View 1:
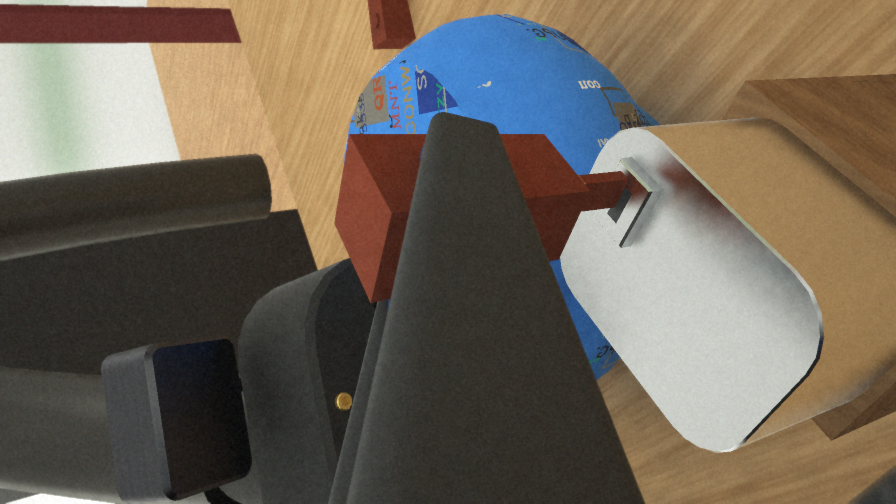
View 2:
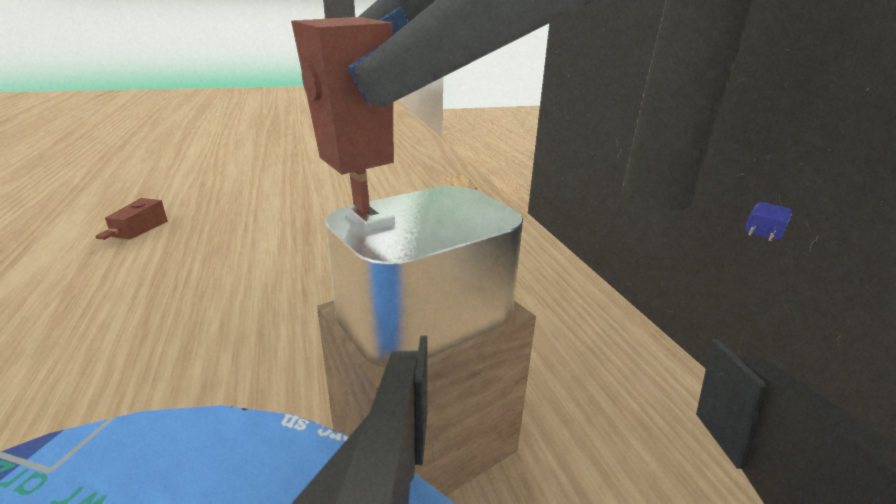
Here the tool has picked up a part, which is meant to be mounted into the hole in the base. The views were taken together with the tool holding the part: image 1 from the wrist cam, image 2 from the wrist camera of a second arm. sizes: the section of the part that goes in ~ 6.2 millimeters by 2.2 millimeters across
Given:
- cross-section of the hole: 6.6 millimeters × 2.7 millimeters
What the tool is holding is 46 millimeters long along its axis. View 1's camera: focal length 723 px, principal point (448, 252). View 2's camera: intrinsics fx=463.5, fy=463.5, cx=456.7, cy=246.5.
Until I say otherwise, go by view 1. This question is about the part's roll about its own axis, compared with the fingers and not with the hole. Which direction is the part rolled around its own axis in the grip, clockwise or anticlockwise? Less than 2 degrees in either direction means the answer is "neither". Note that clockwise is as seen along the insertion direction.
neither

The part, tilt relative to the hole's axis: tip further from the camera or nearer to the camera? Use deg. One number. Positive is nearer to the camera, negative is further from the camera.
3

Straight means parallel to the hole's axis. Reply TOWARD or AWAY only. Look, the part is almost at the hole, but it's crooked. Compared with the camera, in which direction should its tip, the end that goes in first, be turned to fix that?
AWAY

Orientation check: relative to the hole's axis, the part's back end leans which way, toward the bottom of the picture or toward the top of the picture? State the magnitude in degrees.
Up, 1 degree

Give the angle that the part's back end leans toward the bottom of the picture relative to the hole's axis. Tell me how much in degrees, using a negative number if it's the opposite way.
-1

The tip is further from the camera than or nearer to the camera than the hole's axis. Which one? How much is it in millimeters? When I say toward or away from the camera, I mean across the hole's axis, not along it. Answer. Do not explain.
Nearer, 1 mm

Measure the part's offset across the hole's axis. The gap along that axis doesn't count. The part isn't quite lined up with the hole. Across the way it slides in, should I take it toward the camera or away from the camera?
away
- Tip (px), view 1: (618, 189)
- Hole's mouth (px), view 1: (619, 203)
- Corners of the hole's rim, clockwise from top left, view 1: (622, 183), (632, 193), (616, 223), (607, 213)
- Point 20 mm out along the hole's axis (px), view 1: (524, 218)
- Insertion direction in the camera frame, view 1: [0.86, -0.15, 0.49]
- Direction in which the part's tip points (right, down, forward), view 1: [0.89, -0.13, 0.44]
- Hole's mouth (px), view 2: (369, 210)
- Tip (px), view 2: (361, 207)
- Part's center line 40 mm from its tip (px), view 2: (344, 51)
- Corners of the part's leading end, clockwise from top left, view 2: (353, 204), (360, 202), (370, 210), (362, 213)
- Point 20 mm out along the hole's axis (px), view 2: (365, 137)
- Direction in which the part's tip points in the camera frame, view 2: [0.00, 0.86, 0.52]
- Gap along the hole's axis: 0 mm
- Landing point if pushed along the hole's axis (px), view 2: (361, 208)
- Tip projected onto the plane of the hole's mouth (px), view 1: (619, 189)

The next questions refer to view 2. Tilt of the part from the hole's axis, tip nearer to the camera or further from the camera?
Further
